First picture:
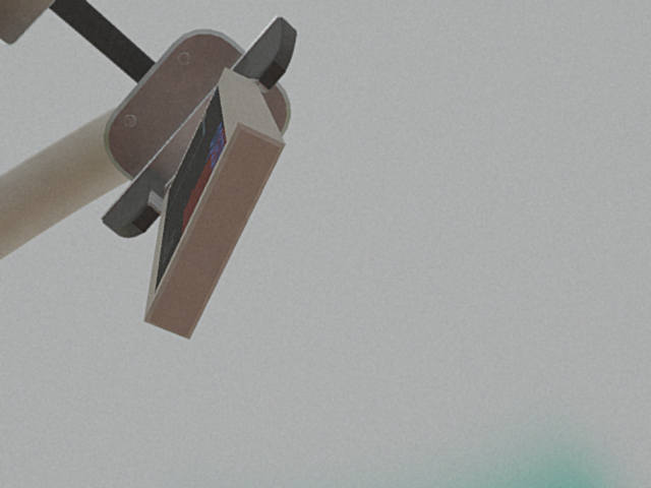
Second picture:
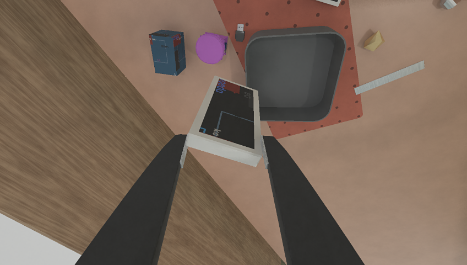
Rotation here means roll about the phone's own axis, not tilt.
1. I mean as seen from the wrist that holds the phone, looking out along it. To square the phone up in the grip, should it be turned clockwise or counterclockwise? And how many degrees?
counterclockwise, 16°
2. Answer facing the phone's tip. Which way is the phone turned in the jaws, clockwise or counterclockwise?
counterclockwise
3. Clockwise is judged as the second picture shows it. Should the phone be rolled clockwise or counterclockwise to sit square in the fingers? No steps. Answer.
counterclockwise
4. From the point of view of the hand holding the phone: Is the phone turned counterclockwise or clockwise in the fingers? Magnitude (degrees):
clockwise, 16°
